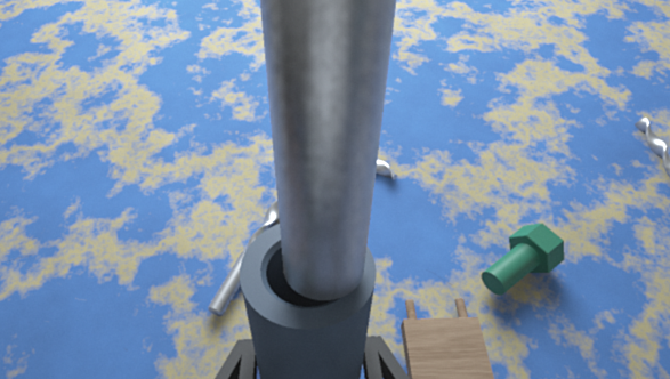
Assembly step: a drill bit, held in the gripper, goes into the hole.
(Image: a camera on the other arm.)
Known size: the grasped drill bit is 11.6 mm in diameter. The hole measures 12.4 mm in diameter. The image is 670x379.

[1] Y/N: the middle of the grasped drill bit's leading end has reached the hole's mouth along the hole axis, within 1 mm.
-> Yes
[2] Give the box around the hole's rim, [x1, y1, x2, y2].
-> [265, 235, 349, 303]
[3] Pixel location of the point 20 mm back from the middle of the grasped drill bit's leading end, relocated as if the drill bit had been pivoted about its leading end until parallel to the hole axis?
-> (325, 163)
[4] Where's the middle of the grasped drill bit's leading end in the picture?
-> (323, 270)
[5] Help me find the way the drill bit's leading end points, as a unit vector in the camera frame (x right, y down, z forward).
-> [0.02, 0.73, 0.69]
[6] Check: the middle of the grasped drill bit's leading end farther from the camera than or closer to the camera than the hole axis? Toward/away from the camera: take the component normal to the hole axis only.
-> Closer
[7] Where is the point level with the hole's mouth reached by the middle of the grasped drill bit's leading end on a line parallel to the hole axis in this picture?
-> (323, 271)
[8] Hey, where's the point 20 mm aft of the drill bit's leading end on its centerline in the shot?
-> (325, 163)
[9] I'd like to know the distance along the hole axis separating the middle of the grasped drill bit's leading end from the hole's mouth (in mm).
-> 0.2
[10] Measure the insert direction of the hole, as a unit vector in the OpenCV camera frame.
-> [0.02, 0.73, 0.69]
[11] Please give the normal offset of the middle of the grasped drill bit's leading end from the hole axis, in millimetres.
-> 2.4
